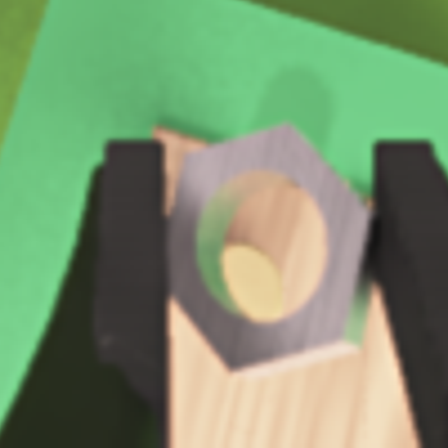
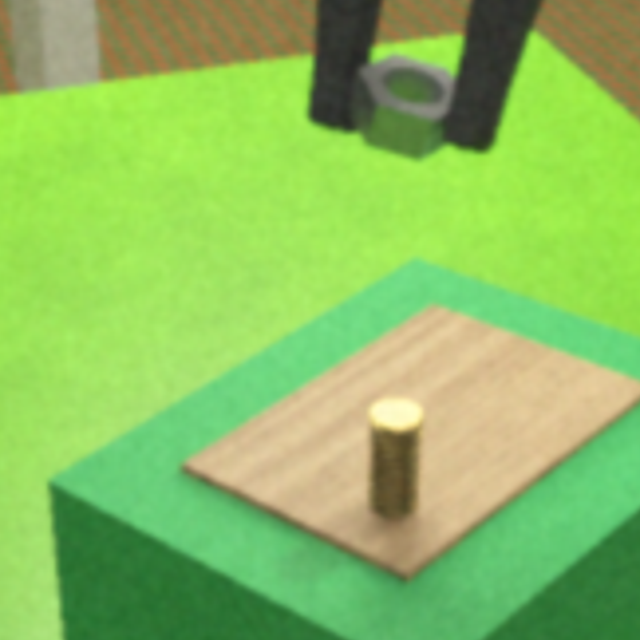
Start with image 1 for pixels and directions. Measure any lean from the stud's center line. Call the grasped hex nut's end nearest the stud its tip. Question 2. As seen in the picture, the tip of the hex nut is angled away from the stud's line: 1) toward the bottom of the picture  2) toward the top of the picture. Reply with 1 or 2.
1
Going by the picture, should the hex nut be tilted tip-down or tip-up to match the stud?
tip-up
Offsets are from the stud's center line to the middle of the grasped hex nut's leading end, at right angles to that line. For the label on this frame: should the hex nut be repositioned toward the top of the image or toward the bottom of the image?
Bottom
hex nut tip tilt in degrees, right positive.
17
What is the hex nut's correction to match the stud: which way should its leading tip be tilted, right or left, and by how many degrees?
Left, 17 degrees
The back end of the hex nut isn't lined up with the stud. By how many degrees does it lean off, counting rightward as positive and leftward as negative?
-17°
